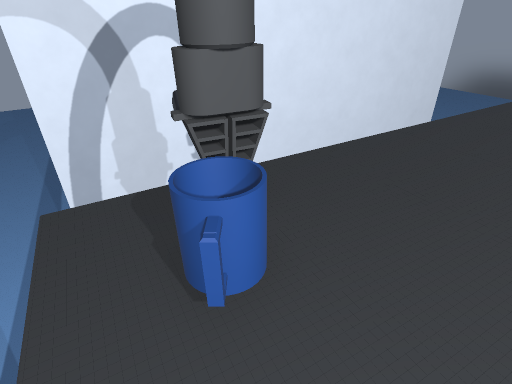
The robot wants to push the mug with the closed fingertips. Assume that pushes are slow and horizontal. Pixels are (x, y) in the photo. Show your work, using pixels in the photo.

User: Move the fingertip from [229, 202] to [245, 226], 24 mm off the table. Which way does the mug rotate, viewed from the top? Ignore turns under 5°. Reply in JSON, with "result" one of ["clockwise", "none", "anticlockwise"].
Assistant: Center of mass: [222, 233]
Looking along the push, its line passes 30 mm left of the center of mass.
Pushing on the left turns it clockwise.
Answer: {"result": "clockwise"}
